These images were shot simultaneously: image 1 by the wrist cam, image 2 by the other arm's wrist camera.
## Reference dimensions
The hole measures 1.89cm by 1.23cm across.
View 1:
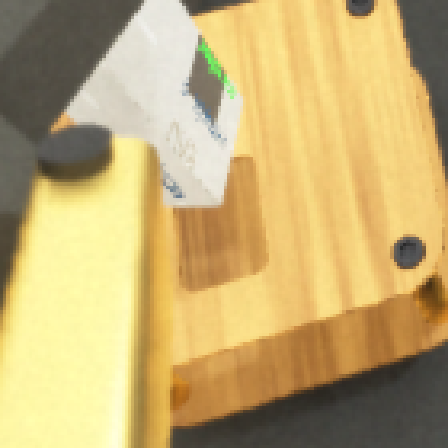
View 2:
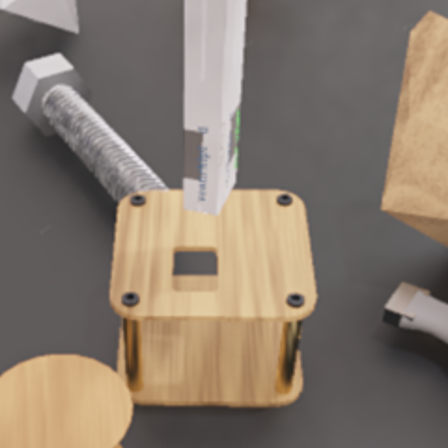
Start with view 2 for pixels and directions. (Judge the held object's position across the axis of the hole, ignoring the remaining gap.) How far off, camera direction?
2 mm too far from the camera.
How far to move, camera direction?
2 mm toward the camera.
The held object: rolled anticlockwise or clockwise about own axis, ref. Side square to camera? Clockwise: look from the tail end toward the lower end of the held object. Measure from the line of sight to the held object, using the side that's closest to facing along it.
Clockwise
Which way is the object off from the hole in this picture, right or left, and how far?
Right, 3 mm
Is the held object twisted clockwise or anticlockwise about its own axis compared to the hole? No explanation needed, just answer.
Clockwise
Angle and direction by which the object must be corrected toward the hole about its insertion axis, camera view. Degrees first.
18° counterclockwise
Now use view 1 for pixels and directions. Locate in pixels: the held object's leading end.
(199, 151)
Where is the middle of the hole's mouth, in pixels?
(219, 221)
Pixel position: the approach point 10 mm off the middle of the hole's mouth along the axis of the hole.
(200, 200)
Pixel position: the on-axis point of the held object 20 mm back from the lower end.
(156, 95)
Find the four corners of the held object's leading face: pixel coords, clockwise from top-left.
(179, 97), (244, 98), (221, 207), (152, 207)
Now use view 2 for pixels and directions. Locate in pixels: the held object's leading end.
(209, 195)
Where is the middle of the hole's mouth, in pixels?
(195, 268)
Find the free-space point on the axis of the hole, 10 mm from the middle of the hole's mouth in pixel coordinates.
(195, 239)
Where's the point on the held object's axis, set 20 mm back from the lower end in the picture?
(212, 124)
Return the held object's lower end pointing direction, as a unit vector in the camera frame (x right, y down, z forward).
[0.04, 0.67, 0.74]
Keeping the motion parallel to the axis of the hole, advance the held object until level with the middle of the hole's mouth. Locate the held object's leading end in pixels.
(207, 263)
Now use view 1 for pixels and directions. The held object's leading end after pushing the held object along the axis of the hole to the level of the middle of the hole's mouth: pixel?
(240, 203)
